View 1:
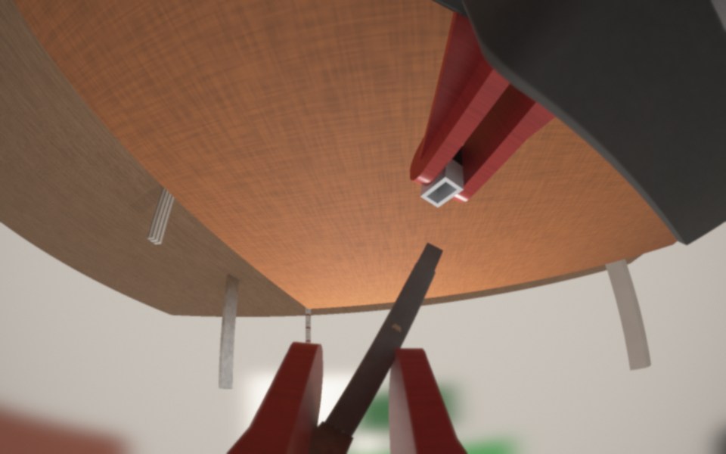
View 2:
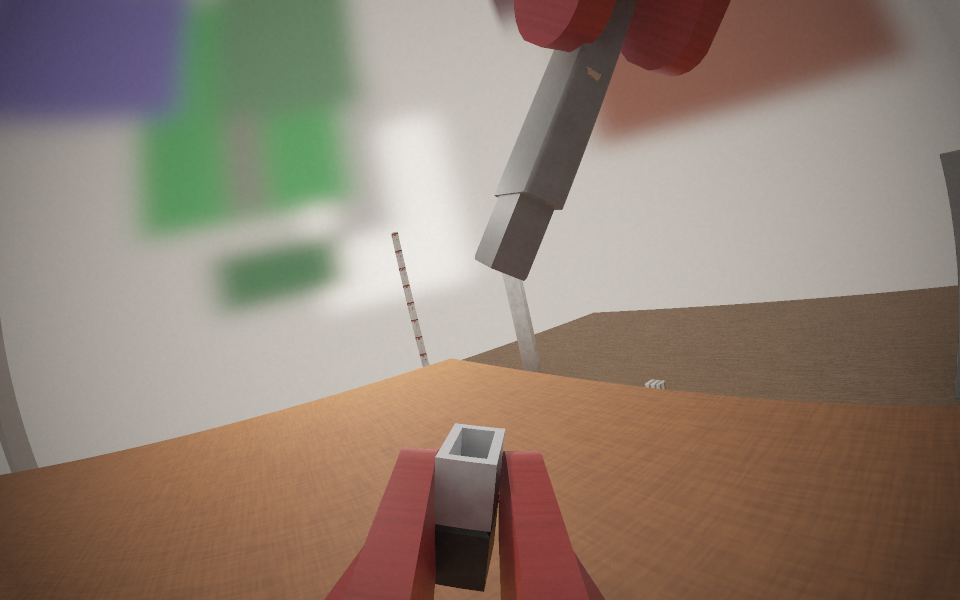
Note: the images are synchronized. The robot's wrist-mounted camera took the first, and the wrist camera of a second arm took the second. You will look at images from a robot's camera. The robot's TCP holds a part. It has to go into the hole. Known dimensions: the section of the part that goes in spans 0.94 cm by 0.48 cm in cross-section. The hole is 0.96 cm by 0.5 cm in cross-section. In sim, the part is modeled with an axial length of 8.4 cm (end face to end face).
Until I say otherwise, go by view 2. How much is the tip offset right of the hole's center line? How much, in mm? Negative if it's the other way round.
+1.7
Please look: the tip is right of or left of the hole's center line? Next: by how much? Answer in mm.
1.7 mm right
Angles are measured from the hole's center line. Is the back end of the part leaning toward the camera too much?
Yes
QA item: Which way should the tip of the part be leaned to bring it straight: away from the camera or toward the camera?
The tip should be leaned 3.3° toward the camera.
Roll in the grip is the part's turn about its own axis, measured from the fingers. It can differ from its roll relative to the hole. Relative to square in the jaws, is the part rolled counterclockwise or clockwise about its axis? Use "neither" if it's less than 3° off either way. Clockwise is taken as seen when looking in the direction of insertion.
Clockwise
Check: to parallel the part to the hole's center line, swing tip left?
No
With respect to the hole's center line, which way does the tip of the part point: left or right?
Left
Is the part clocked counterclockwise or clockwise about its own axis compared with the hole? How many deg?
23.4° counterclockwise
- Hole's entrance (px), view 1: (441, 193)
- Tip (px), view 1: (429, 256)
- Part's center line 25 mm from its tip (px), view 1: (392, 330)
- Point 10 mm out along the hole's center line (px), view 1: (439, 217)
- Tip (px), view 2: (497, 269)
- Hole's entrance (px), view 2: (473, 442)
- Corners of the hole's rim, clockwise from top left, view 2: (462, 427), (495, 431), (487, 458), (448, 454)
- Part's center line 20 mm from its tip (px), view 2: (551, 133)
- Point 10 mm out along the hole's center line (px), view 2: (478, 373)
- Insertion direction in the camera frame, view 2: [-0.06, 1.00, 0.04]
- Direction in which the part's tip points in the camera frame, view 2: [-0.37, 0.92, 0.11]
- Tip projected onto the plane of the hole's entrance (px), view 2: (485, 440)
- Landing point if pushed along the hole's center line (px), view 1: (435, 192)
